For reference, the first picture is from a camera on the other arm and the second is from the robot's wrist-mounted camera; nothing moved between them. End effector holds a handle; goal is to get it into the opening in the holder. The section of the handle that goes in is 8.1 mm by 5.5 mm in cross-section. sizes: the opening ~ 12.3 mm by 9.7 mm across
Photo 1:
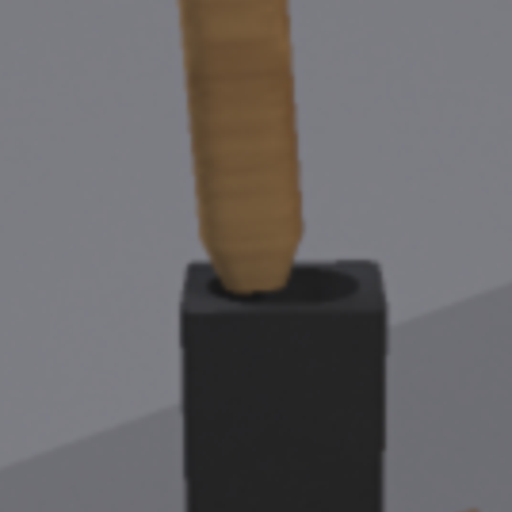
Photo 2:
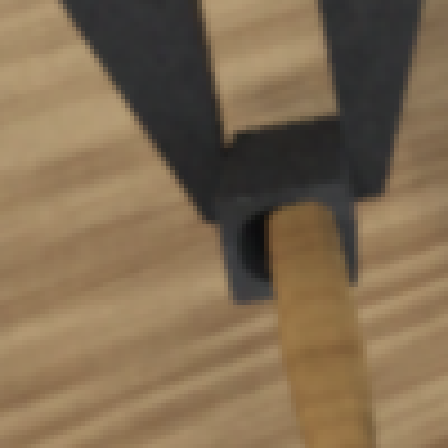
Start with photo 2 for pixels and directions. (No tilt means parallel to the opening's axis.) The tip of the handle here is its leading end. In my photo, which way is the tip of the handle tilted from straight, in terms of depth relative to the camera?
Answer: Away from the camera
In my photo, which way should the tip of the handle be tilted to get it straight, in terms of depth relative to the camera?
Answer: Toward the camera
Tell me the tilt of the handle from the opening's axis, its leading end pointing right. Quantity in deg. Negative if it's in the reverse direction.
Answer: -3
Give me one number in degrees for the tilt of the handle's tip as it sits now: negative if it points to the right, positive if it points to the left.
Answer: +3°
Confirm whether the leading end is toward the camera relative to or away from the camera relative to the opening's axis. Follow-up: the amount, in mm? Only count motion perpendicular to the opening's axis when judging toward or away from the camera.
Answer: toward, 3.6 mm
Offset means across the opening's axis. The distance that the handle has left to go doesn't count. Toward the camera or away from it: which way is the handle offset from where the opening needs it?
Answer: Toward
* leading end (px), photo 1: (255,284)
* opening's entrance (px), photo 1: (283,285)
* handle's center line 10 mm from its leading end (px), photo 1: (245,159)
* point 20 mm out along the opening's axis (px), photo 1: (282,33)
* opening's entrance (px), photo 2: (286,244)
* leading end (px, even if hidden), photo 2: (299,219)
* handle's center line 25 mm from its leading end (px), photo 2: (309,270)
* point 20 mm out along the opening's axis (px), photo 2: (282,291)
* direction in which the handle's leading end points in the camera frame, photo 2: [-0.03, -0.26, 0.96]
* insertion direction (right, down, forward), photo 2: [0.03, -0.29, 0.96]
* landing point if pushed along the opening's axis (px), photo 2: (300,217)
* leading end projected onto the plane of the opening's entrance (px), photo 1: (255,297)
